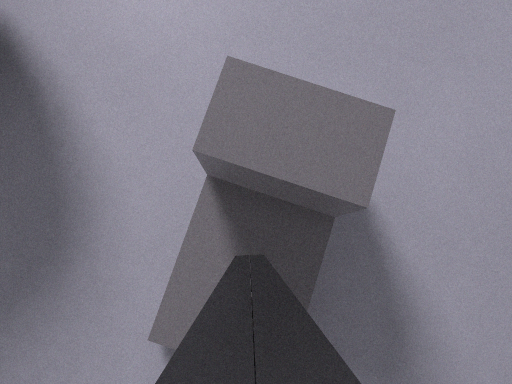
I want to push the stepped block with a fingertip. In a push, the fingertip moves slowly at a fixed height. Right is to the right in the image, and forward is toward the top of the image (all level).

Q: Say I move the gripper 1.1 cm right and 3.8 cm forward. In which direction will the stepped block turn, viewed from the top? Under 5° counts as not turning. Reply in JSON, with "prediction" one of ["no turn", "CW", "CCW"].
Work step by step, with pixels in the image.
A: The push goes from [249, 263] to [281, 152].
In the image, it goes mostly up.
The center of mass is at [270, 198]. Projected to the push's height, it's at [275, 188].
The push's line passes through the center of mass.
Pushing up, through the center of mass, slides it with almost no turn.
Answer: {"prediction": "no turn"}
